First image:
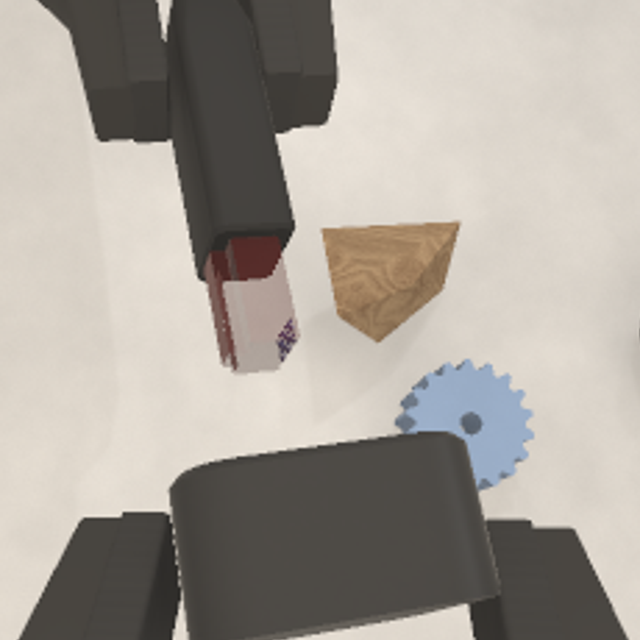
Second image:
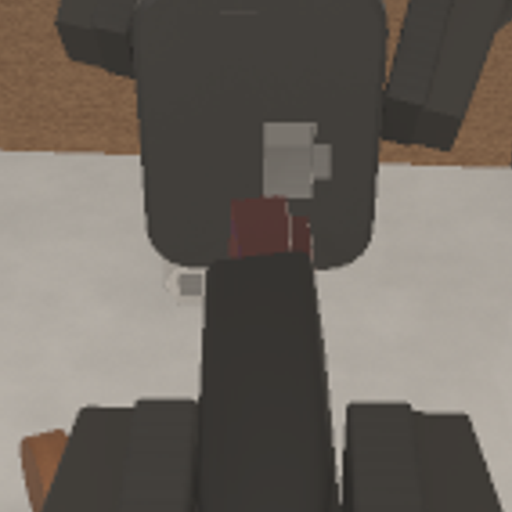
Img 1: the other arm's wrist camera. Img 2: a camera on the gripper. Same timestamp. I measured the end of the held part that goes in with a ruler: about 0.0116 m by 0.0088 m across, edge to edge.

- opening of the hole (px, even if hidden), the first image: (267, 497)
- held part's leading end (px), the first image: (265, 358)
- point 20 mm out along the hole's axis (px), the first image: (243, 352)
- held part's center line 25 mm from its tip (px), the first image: (232, 193)
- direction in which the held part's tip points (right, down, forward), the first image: [0.20, 0.95, -0.23]
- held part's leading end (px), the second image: (265, 237)
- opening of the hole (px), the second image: (288, 161)
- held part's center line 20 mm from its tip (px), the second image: (267, 339)
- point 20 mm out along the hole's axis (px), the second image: (288, 244)
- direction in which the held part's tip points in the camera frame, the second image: [0.01, -0.58, 0.81]
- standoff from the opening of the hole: 18.8 mm
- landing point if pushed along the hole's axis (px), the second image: (267, 159)
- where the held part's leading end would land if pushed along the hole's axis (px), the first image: (289, 494)
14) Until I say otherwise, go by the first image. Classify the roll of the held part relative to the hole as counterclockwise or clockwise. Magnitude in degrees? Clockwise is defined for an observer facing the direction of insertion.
8.2 degrees counterclockwise
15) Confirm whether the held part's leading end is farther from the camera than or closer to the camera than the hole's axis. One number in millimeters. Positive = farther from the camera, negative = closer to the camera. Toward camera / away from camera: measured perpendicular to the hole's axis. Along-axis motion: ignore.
0.2
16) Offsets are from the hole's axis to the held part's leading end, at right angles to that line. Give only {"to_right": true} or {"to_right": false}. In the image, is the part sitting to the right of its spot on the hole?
{"to_right": true}
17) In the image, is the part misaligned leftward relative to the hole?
No
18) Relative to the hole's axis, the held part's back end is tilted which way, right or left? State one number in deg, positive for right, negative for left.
-1.5
